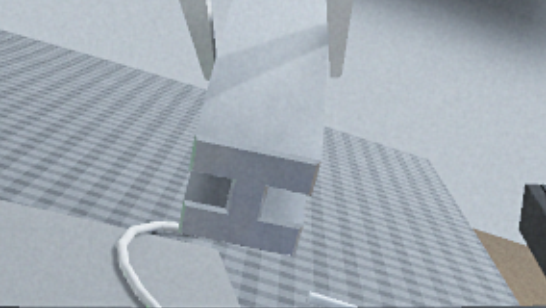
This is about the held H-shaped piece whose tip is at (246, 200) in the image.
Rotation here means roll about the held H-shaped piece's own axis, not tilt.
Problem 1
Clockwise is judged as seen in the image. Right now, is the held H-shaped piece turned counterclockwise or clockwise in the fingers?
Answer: Clockwise
